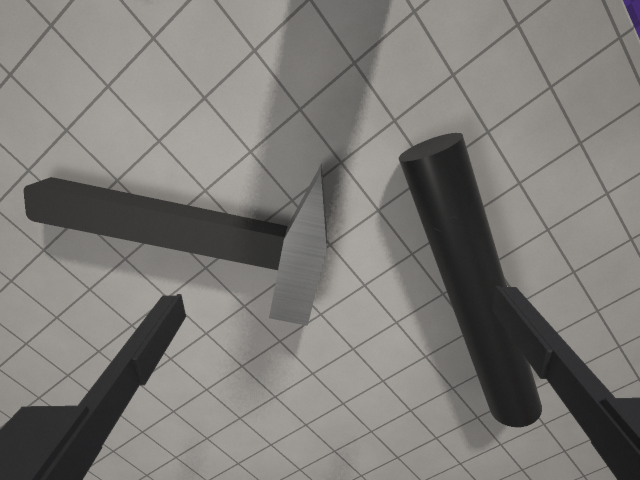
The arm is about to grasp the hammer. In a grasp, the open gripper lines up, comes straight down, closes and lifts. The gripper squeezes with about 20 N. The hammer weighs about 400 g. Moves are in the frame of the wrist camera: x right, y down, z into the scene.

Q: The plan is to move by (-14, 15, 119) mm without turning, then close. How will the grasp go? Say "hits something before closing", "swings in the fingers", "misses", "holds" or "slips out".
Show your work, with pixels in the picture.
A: Open fingertips: (227, 297) and (388, 293)
Their height above the table: 8 mm
Way in: clear.
The fingers overlap it by 17 mm from their tips.
Width at the pads: 25 mm
Once gripped, the pads press on it about 5° from head-on.
Weight: about 400 g
Center of mass: (288, 255), 31 mm horizontally from the middle of where it's gripped
The pads can hold that.
Answer: holds

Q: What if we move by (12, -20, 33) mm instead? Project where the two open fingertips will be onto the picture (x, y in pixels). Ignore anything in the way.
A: (238, 247) and (485, 239)

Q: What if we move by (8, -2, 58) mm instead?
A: (242, 281) and (456, 275)
